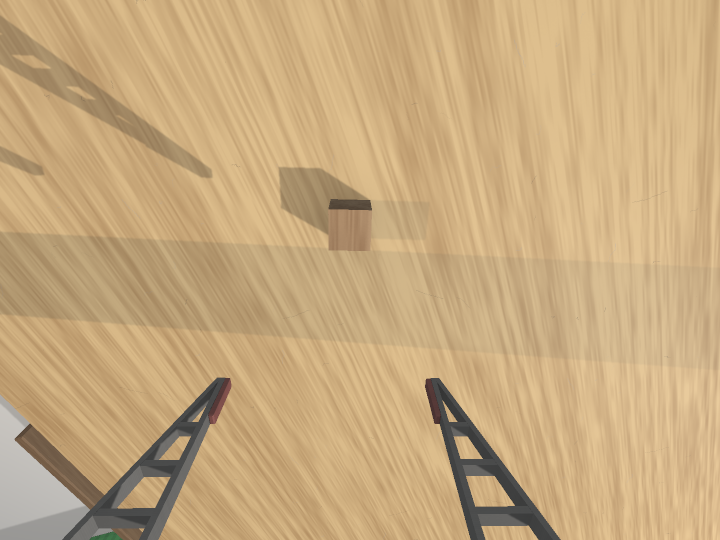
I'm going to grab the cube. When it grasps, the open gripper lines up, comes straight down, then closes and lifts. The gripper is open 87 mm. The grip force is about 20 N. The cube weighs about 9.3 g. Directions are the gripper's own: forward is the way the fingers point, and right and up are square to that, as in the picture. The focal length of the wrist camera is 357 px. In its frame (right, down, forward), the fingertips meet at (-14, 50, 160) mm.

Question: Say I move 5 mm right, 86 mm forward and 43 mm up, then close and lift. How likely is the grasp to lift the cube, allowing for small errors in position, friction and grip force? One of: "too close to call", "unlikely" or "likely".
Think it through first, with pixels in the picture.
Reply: Open fingertips: (274, 229) and (414, 230)
Their height above the table: 11 mm
Way in: clear.
The fingers overlap it by 14 mm from their tips.
Width at the pads: 24 mm
Once gripped, the pads press on it head-on.
Weight: about 9.3 g
Center of mass: (350, 224), 4 mm horizontally from the middle of where it's gripped
The pads can hold that.
Answer: likely
